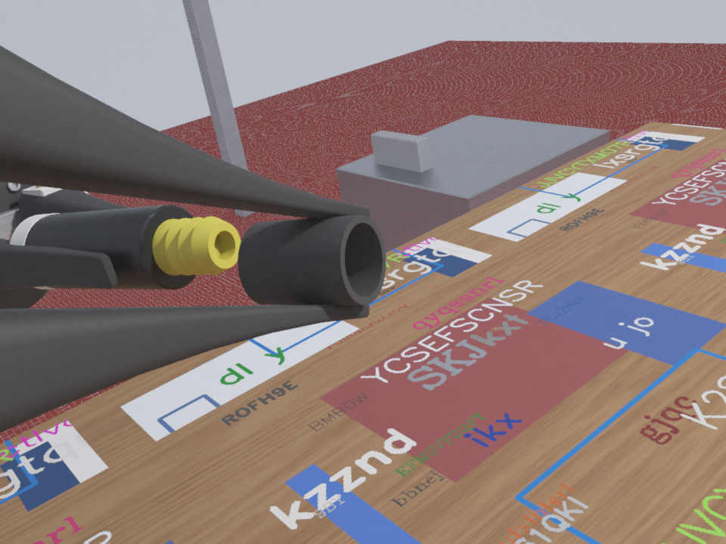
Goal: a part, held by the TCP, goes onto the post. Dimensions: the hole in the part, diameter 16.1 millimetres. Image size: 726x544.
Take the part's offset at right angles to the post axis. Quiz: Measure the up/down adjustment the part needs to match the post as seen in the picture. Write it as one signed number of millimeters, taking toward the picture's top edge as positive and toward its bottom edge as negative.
+4.7 mm
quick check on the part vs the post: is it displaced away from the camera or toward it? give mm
toward the camera, 11.1 mm
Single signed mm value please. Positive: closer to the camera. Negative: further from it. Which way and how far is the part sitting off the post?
11.1
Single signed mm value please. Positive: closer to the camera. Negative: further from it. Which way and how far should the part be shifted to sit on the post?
-11.1
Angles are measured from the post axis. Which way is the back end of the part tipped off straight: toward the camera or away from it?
The back end is tipped away from the camera.
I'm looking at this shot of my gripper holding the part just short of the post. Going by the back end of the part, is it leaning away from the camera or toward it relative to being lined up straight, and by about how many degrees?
Away from the camera, 3°
